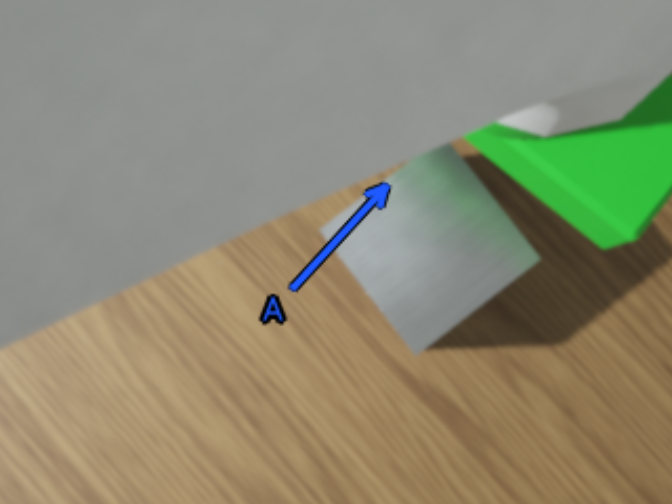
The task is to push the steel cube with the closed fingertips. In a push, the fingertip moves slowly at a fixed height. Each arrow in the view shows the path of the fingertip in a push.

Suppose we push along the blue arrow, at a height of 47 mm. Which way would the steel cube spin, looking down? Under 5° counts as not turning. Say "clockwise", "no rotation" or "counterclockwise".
clockwise
